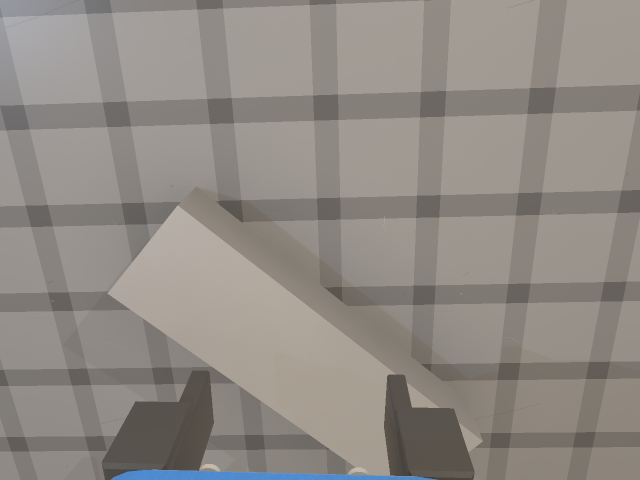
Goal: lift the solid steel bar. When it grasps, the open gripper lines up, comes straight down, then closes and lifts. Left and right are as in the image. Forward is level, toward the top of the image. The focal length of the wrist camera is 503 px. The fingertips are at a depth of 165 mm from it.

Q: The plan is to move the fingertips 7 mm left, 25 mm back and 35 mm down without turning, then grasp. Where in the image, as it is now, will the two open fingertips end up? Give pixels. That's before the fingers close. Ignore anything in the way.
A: (219, 392) and (358, 395)

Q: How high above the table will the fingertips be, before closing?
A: 15 mm

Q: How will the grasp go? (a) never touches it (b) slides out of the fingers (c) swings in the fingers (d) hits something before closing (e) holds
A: d
